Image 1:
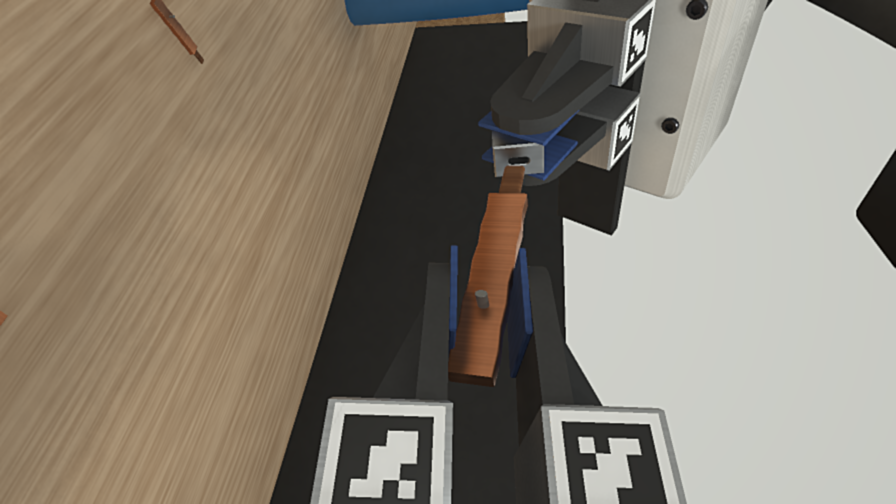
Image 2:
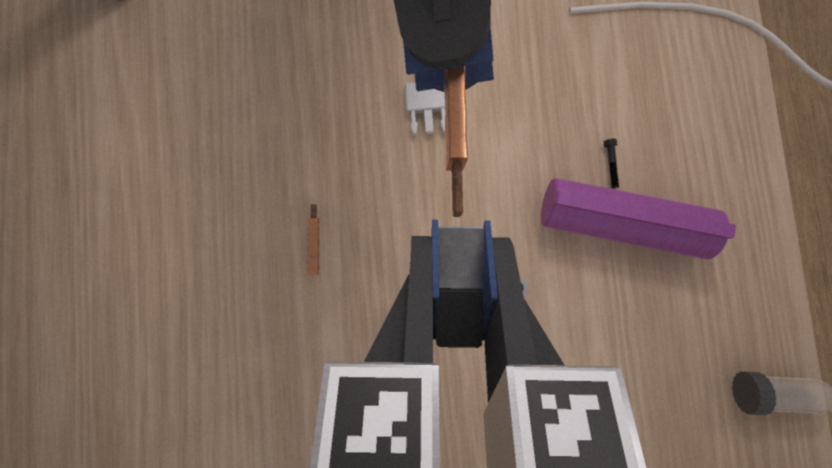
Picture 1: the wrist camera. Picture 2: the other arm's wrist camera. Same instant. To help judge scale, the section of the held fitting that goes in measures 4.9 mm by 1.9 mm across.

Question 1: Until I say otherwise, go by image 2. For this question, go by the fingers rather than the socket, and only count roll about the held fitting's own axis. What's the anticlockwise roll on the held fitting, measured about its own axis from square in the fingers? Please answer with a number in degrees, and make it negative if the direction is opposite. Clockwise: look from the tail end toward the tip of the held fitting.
12
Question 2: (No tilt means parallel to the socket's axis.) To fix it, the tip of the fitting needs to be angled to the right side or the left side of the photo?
It needs to be angled to the left side.
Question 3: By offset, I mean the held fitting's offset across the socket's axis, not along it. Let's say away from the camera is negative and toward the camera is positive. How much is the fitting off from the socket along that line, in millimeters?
-1.1 mm
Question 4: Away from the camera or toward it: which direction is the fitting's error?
Away from the camera.
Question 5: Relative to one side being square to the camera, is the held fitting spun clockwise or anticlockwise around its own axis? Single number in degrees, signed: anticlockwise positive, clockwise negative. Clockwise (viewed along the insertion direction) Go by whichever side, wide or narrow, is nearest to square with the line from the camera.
7
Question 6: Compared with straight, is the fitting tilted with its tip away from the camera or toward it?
It's tilted with its tip toward the camera.
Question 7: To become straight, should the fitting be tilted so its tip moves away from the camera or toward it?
It should be tilted so its tip moves away from the camera.
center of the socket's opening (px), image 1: [518, 161]
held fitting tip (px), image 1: [514, 168]
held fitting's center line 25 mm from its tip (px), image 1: [498, 245]
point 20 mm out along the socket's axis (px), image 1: [524, 217]
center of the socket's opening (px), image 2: [458, 226]
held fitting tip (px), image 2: [457, 214]
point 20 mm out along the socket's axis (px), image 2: [459, 130]
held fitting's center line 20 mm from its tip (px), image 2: [455, 126]
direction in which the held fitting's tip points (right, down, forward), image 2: [0.01, 0.98, -0.19]
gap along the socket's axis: 2.5 mm
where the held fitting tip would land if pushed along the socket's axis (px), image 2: [457, 226]
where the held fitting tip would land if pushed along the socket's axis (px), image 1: [514, 161]
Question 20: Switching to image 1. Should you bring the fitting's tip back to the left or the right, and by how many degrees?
The left, 11°
